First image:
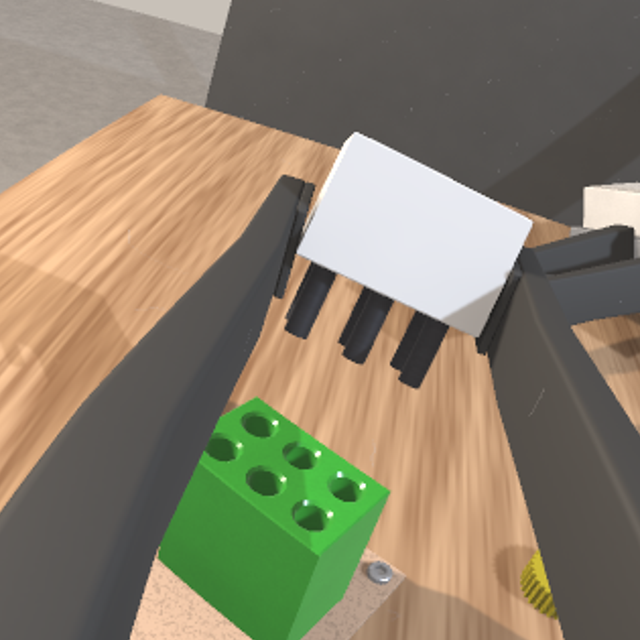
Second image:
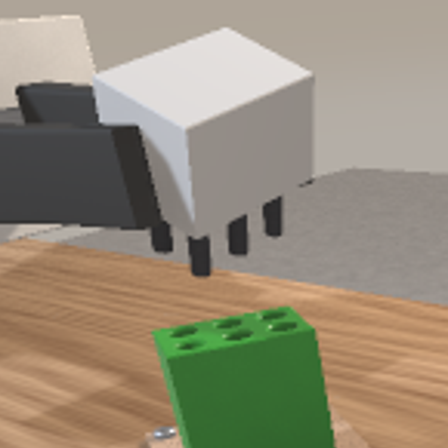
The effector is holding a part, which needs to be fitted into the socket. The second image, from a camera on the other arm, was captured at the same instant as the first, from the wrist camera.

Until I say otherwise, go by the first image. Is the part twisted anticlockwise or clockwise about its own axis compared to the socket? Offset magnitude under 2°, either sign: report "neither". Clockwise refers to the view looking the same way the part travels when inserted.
anticlockwise
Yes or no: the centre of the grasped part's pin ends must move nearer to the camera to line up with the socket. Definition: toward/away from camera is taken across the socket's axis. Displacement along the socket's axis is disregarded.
yes
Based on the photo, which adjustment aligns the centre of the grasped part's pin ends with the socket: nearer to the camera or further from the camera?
nearer
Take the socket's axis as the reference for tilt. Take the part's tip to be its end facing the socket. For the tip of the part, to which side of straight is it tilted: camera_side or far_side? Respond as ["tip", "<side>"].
["tip", "camera_side"]
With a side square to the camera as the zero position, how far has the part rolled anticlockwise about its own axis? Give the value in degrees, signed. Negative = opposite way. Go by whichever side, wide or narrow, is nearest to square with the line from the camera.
9
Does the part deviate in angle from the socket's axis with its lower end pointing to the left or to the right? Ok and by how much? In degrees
left, 7°
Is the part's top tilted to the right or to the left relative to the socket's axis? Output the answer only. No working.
right
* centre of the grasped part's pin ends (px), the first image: [350, 352]
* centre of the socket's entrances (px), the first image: [284, 467]
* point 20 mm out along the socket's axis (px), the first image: [307, 394]
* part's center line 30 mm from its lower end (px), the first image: [415, 216]
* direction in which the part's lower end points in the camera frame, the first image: [-0.43, 0.90, 0.02]
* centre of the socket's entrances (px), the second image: [232, 329]
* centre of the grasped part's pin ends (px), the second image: [219, 239]
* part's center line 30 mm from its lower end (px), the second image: [210, 114]
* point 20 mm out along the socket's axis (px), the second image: [214, 251]
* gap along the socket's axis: 25 mm
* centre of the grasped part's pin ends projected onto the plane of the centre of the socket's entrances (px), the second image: [242, 341]
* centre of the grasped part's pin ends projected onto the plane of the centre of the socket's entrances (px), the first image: [319, 442]
